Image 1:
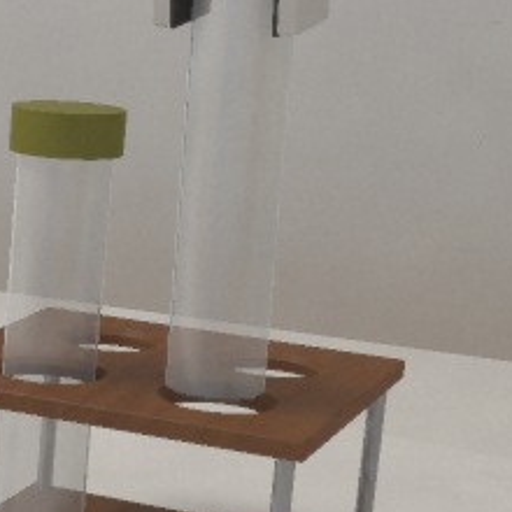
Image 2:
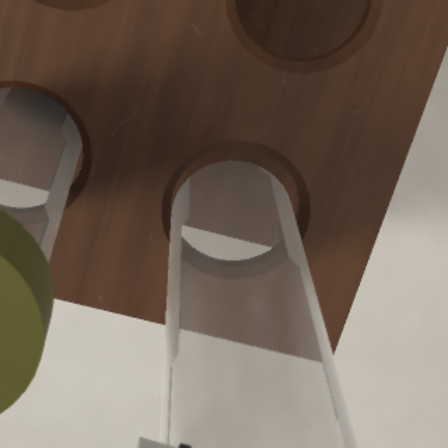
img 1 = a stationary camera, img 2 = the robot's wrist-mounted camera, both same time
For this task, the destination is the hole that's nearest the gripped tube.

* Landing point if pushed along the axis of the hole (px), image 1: (213, 397)
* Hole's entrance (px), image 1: (217, 397)
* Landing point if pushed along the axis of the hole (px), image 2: (231, 212)
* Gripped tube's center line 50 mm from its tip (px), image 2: (244, 336)
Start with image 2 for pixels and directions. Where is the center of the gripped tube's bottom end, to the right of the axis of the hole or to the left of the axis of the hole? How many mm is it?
Left, 1 mm
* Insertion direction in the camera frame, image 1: [-0.04, 0.97, 0.24]
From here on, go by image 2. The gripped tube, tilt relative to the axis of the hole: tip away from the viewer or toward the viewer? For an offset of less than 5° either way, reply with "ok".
ok
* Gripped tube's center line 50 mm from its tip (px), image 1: (228, 203)
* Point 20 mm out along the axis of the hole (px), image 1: (225, 323)
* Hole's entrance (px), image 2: (236, 211)
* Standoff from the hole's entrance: 2 mm
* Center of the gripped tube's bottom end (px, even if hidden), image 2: (231, 216)
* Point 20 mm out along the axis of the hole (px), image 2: (243, 251)
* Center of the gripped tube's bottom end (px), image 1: (214, 390)
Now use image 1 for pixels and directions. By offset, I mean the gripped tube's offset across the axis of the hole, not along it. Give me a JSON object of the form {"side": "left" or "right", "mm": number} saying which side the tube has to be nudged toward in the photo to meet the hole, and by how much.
{"side": "right", "mm": 1}
